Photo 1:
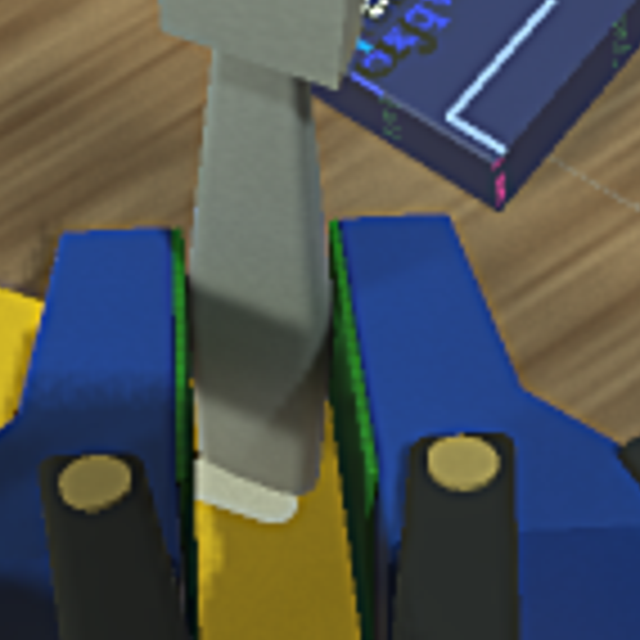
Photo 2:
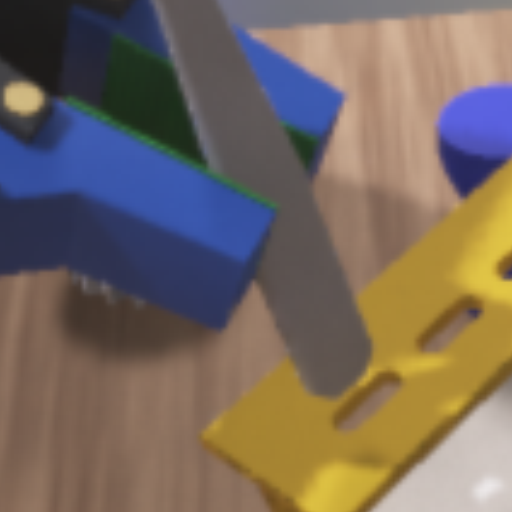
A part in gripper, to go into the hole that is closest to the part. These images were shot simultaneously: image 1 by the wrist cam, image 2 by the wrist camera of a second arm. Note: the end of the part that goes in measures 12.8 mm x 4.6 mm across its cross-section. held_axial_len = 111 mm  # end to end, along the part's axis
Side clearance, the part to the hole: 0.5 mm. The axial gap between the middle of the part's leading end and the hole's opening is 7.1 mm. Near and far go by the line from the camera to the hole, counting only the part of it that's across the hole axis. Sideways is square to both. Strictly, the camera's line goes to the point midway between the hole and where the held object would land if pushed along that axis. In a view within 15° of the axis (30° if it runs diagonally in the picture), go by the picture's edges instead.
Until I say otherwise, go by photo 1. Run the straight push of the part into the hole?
No. Turn the part 3° anticlockwise, as seen from its tail end. Move the part 2 mm to the left and 1 mm away from the viewer. Then push it straight in.

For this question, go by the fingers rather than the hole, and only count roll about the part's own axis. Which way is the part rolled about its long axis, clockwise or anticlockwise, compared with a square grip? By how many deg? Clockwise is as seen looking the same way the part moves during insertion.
clockwise, 25°

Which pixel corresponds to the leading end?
(258, 470)

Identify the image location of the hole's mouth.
(236, 485)

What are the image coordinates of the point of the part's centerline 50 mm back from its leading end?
(259, 277)

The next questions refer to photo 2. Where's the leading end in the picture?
(345, 382)

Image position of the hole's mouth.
(367, 400)

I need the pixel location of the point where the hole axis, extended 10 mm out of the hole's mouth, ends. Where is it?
(350, 360)

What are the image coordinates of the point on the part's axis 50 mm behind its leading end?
(245, 144)

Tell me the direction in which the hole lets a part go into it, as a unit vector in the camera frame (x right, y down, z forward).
[0.11, 0.60, 0.79]

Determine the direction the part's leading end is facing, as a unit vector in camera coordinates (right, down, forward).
[0.11, 0.60, 0.79]

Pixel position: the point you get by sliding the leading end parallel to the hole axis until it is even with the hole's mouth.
(357, 411)

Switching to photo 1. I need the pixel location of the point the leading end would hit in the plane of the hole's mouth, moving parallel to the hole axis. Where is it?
(258, 490)
